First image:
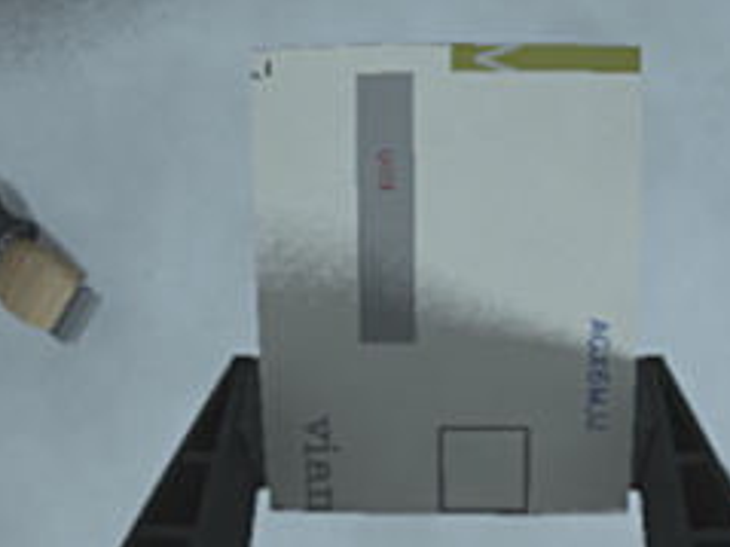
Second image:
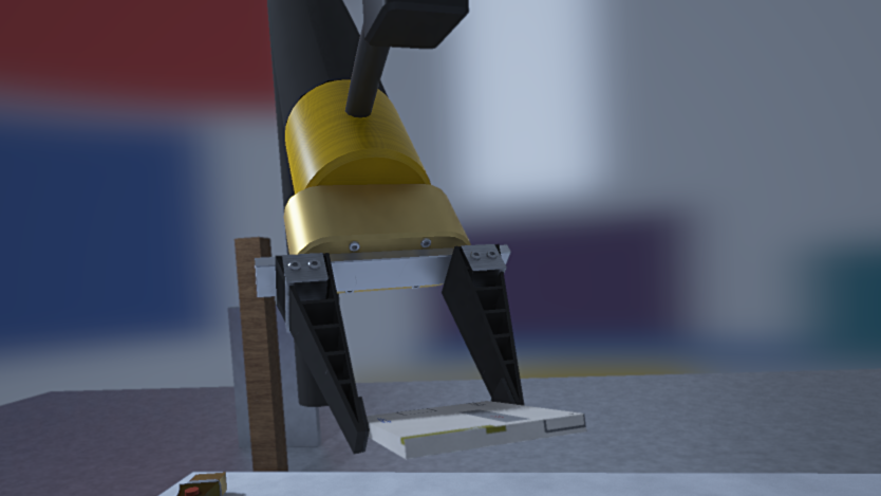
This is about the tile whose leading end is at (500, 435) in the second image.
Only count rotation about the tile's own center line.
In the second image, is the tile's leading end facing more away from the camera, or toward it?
toward
